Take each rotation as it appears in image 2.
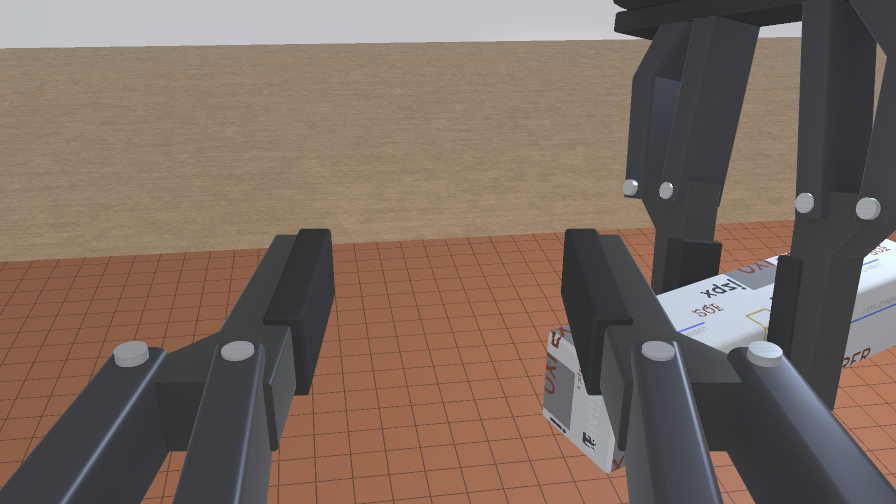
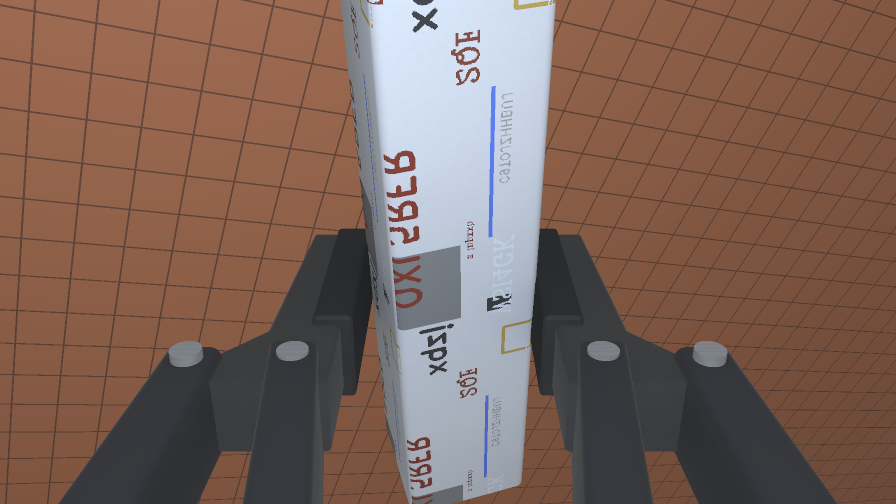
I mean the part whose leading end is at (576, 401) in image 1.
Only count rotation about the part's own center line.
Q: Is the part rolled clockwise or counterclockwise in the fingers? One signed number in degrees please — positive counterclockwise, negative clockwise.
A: +17

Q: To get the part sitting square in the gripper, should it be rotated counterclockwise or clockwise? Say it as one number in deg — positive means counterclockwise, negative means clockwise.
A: -17
